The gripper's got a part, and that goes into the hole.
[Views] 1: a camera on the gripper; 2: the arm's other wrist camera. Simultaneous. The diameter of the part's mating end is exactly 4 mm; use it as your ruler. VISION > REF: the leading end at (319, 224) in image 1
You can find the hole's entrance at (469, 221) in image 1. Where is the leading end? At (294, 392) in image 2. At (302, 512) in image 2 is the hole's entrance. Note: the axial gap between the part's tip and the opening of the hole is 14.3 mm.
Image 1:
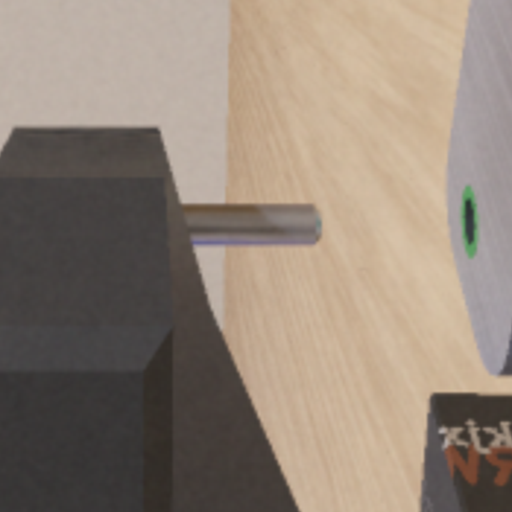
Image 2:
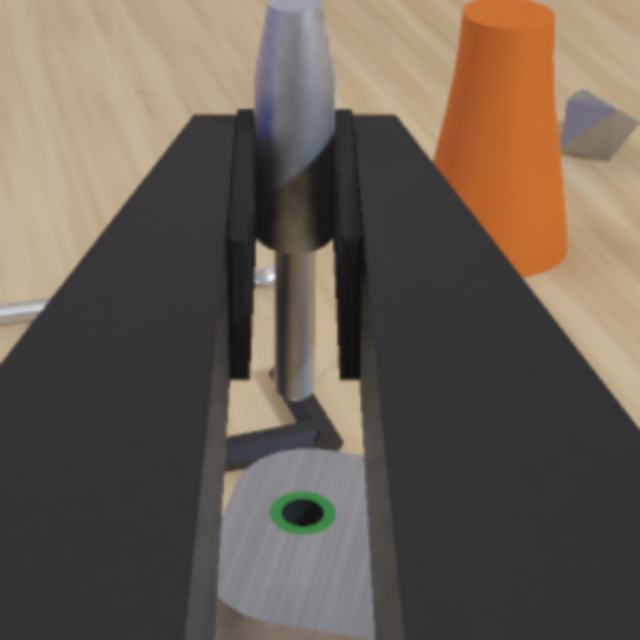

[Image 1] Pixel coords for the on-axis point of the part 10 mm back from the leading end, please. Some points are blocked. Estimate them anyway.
(216, 224)
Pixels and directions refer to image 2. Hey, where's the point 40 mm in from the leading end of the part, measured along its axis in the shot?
(294, 16)
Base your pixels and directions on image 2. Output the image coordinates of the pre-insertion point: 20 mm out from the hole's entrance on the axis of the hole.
(306, 346)
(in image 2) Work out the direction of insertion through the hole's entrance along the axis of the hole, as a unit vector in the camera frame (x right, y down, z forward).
[-0.02, 0.92, 0.38]
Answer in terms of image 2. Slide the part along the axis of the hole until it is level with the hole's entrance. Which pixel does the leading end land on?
(292, 509)
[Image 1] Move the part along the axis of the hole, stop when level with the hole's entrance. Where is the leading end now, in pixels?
(467, 228)
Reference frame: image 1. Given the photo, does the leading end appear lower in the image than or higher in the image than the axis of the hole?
lower
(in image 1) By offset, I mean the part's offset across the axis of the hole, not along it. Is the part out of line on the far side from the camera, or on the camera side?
On the far side from the camera, 1.0 mm.
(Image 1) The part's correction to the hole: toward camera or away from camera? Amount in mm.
Toward camera, 1.0 mm.
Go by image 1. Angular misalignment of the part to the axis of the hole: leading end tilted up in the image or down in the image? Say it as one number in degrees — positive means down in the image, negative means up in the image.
-2
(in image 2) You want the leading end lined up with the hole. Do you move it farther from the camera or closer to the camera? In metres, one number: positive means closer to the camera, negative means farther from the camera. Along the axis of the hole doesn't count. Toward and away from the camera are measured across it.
+0.0005
